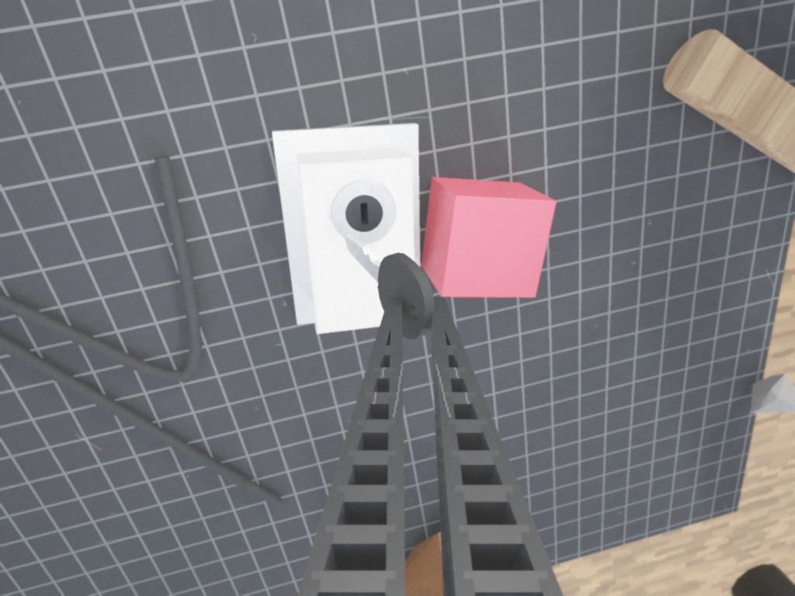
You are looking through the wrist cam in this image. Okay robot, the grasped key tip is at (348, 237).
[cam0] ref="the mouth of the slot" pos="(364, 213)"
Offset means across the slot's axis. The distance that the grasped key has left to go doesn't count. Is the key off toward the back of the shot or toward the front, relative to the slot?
Toward the back
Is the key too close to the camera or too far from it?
Too far
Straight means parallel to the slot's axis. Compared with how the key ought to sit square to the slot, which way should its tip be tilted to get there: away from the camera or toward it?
Away from the camera
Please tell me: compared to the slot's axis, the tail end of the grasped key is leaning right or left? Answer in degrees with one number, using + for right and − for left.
16
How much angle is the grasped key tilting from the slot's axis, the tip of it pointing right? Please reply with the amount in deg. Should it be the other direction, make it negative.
-16
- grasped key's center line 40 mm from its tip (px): (416, 308)
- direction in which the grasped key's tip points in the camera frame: [-0.54, -0.57, 0.62]
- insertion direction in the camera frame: [-0.19, -0.40, 0.90]
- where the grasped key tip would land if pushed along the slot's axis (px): (345, 229)
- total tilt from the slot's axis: 28°
